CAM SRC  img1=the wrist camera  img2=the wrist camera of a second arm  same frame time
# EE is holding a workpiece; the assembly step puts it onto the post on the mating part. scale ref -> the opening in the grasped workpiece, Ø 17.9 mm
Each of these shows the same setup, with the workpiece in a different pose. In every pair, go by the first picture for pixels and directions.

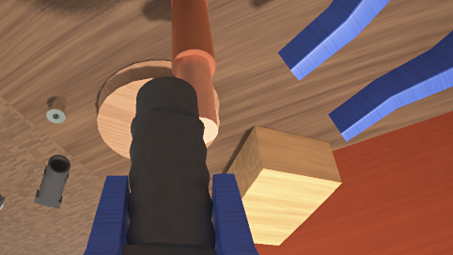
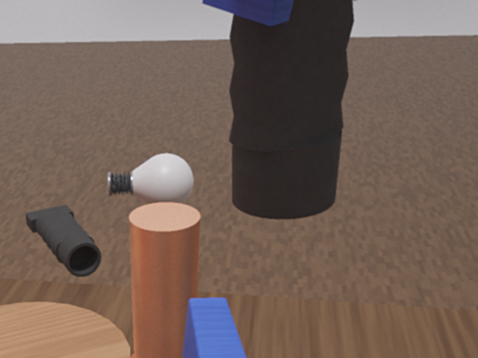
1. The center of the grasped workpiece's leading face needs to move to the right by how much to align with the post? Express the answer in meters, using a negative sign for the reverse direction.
0.012

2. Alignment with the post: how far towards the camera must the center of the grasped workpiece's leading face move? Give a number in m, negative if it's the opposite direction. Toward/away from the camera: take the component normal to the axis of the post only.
-0.023
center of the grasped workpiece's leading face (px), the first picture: (166, 98)
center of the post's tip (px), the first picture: (198, 131)
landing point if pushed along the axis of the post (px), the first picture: (166, 89)

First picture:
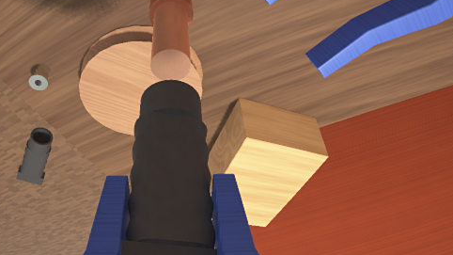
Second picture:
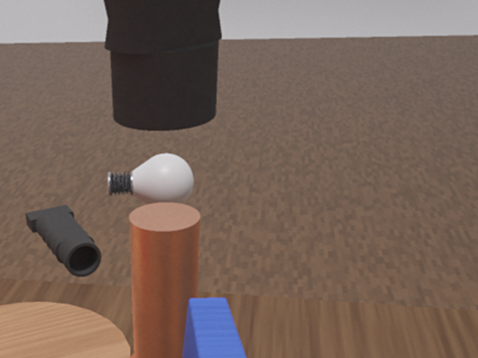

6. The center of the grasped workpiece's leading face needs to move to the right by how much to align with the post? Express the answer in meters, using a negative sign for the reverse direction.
0.000

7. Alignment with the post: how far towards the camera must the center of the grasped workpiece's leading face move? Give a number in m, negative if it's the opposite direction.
0.000
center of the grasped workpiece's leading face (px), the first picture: (170, 102)
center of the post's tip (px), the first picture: (170, 65)
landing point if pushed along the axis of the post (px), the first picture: (170, 65)

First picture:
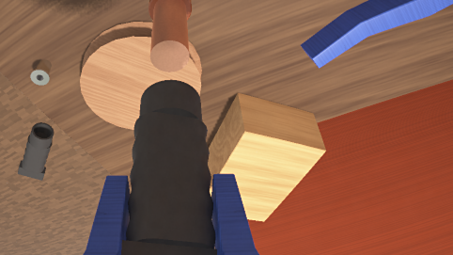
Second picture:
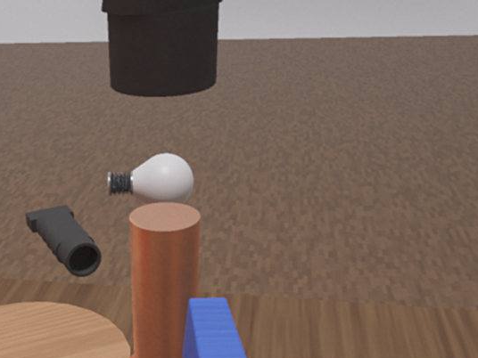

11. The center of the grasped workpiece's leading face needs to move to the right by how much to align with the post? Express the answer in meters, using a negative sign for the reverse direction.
0.000

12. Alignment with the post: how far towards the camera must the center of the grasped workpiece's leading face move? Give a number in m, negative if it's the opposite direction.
0.000
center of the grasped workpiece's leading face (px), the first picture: (170, 102)
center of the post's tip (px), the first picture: (169, 56)
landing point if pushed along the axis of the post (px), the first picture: (170, 56)

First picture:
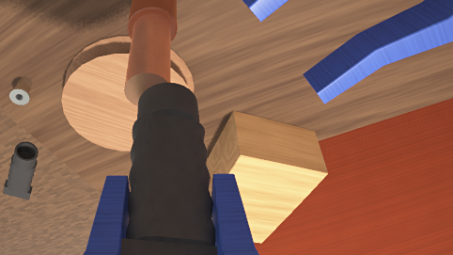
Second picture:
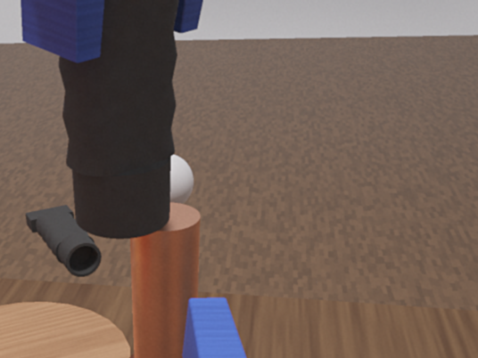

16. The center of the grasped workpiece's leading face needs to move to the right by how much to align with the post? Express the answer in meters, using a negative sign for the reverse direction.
-0.008

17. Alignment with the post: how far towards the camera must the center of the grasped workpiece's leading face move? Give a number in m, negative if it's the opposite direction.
0.006
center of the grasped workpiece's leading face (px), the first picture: (167, 105)
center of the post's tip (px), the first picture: (147, 91)
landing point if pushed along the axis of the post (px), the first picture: (167, 104)

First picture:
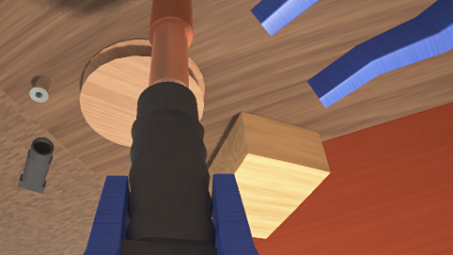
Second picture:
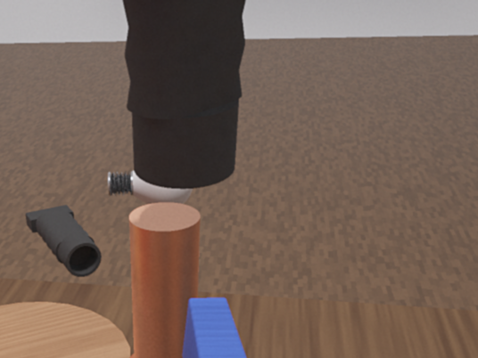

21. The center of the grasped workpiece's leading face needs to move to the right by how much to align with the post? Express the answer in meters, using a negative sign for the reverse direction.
0.000

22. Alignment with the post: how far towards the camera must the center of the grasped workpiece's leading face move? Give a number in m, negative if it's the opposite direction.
-0.005
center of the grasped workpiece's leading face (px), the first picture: (167, 104)
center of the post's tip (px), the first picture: (168, 93)
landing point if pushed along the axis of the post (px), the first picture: (167, 83)
